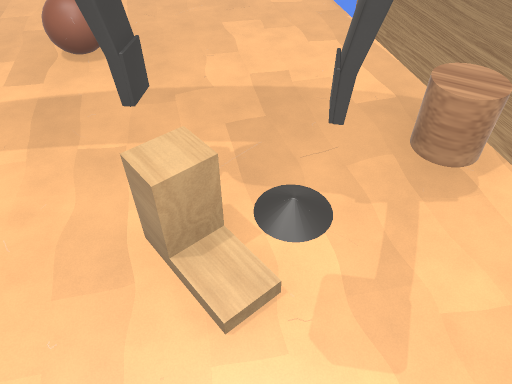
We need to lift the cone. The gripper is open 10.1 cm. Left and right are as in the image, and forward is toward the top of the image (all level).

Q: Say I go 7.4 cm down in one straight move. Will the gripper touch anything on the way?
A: Yes.
